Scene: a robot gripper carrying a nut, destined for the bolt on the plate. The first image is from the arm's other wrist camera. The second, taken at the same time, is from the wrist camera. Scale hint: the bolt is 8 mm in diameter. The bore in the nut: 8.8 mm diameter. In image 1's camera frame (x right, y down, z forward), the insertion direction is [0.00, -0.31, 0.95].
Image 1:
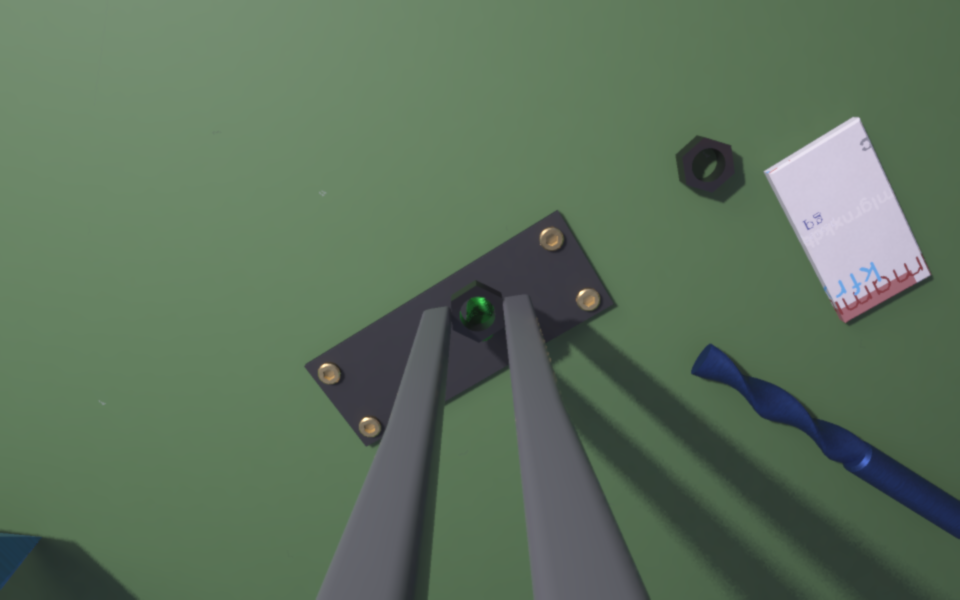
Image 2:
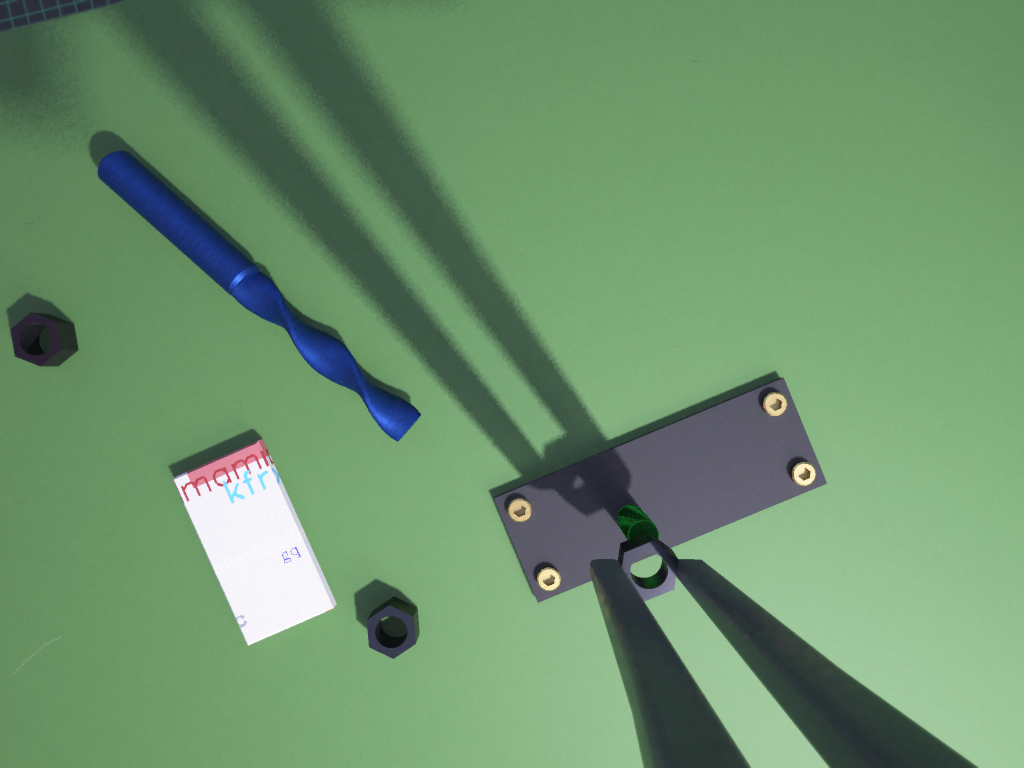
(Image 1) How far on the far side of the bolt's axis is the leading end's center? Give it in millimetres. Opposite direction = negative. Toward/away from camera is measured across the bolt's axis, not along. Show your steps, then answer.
Image 1: leading end at (477, 307), bolt at (480, 328)
Image 2: leading end at (643, 560), bolt at (643, 535)
Let g be the gap along the axis, d the offset away from image 1's camera, and s the offset to the right in image 1
s ≈ -0.8 mm
In image 1 it looks -5.4 mm out along the axis: 0.35 g + 0.94 d + 0.01 s = -5.4
In image 2 it looks 4.7 mm out along the axis: 0.33 g - 0.66 d - 0.67 s = 4.7
Solving: g = 0.7 mm, d = -6.0 mm
So: -6.0

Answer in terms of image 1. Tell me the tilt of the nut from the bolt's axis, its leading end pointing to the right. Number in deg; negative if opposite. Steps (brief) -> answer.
Leading end at (477, 307)
10 mm back along its center line: (477, 317)
If it were straight, that would be at (477, 320)
The difference has a component of 0.5 px to the right
At about 4.11 px/mm, that's 0.5 / 4.11 = 0.1 mm
Its rear end leans asin(0.1 / 10) = 1° that way, so its leading end points to the left
So: -1

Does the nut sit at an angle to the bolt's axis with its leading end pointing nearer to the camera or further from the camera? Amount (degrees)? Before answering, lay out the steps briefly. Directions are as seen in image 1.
Leading end at (477, 307)
10 mm back along its center line: (477, 317)
If it were straight, that would be at (477, 320)
The difference has a component of 2.5 px nearer to the camera
At about 3.88 px/mm, that's 2.5 / 3.88 = 0.6 mm
Its rear end leans asin(0.6 / 10) = 3° that way, so its leading end points further from the camera
So: 3° further
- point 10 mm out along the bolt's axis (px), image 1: (481, 342)
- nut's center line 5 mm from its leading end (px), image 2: (647, 568)
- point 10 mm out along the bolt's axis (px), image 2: (652, 547)
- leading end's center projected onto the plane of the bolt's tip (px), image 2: (643, 559)
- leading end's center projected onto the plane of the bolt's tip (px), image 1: (477, 306)
